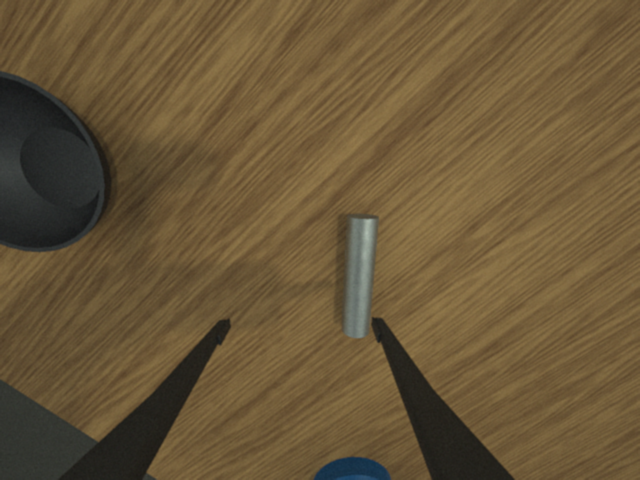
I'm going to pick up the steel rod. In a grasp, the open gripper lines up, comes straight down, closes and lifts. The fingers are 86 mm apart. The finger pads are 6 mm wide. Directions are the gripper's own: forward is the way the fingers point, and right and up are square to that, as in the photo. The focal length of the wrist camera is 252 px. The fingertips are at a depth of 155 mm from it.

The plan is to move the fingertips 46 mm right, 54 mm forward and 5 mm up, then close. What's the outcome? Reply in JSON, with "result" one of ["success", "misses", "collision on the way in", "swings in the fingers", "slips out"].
{"result": "success"}

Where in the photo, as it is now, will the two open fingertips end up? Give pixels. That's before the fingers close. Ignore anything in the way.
(308, 278) and (413, 277)

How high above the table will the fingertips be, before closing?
11 mm

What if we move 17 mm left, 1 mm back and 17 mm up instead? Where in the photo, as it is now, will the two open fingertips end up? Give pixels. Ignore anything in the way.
(198, 298) and (344, 296)

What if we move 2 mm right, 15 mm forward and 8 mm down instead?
(242, 320) and (369, 318)
